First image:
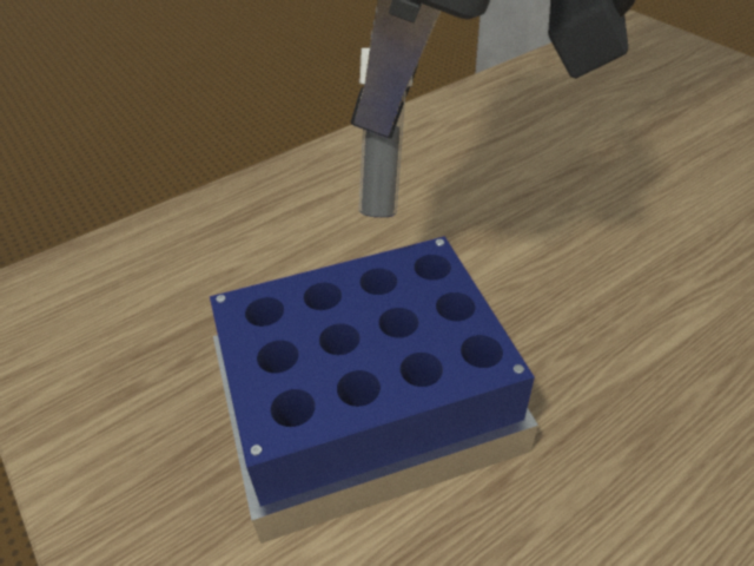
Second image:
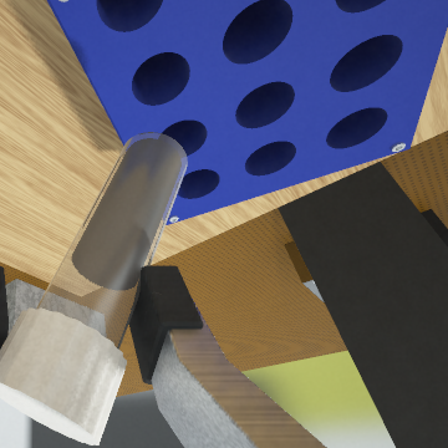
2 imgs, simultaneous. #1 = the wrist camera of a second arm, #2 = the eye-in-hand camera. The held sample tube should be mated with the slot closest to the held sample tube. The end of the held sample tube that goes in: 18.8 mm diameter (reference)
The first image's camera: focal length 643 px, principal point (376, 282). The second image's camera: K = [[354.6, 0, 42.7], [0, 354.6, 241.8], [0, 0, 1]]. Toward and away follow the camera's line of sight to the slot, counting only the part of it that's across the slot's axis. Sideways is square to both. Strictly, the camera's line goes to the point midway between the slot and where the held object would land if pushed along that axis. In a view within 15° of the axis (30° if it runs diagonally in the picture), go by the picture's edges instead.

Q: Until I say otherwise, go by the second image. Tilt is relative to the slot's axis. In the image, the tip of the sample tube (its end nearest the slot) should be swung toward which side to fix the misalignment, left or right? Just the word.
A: left

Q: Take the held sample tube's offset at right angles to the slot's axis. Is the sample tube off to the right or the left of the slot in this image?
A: The left

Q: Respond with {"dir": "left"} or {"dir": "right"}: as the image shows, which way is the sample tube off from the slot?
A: {"dir": "left"}
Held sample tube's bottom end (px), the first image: (377, 213)
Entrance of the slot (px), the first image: (378, 281)
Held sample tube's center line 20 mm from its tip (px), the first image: (380, 172)
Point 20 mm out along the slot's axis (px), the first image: (377, 253)
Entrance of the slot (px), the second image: (160, 80)
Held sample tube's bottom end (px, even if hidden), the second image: (154, 158)
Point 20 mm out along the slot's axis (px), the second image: (172, 116)
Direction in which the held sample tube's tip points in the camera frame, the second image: [0.44, -0.74, 0.51]
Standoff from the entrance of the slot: 38.2 mm
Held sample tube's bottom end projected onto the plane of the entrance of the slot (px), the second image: (134, 83)
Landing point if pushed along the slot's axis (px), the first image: (379, 269)
